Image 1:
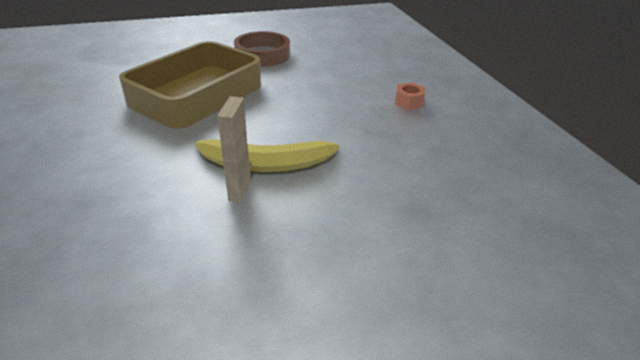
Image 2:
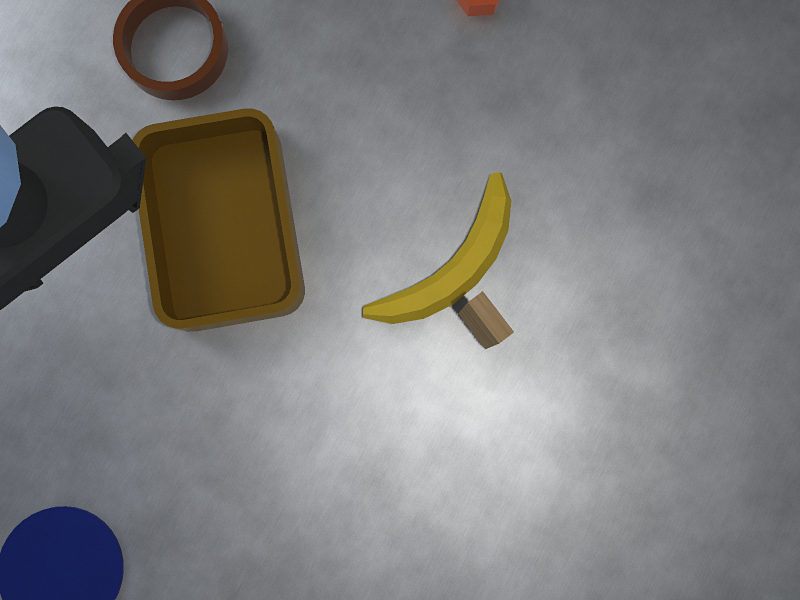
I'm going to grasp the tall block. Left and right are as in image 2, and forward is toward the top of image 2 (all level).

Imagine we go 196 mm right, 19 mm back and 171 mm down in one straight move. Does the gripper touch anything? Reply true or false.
false
